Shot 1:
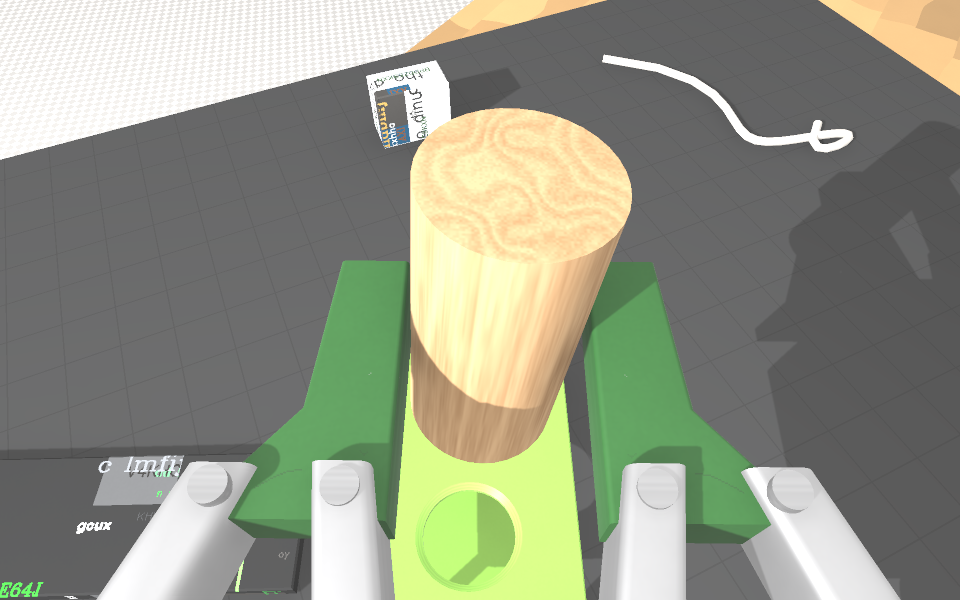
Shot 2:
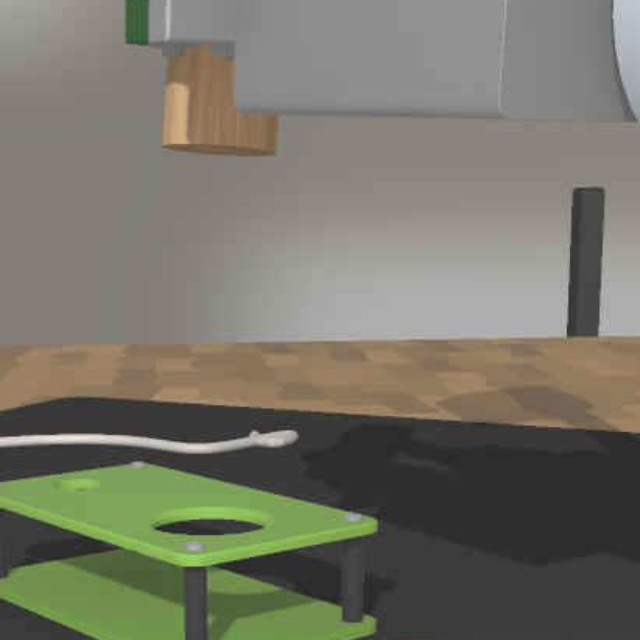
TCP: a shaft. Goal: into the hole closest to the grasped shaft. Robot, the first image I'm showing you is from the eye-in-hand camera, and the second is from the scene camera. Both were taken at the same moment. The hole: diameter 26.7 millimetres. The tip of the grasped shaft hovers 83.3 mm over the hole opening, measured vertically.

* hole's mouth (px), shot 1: (468, 534)
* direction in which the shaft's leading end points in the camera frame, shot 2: [-0.07, 0.98, 0.17]
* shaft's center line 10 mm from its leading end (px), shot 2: (222, 103)
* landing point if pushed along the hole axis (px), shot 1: (483, 533)
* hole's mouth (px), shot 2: (209, 520)
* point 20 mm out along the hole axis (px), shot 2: (207, 435)
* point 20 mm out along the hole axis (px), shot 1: (467, 511)
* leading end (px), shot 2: (219, 150)
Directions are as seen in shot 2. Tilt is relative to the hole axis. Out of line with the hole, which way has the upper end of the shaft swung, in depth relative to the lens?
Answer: Away from the lens
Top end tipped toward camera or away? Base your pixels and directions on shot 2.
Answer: away
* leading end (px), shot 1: (480, 396)
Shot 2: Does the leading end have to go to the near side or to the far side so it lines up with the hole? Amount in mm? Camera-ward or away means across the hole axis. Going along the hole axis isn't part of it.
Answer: 2.6 mm to the near side
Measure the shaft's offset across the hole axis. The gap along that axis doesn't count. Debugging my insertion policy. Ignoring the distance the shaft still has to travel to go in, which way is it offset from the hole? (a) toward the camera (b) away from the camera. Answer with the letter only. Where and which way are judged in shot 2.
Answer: b
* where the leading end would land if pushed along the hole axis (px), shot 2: (223, 517)
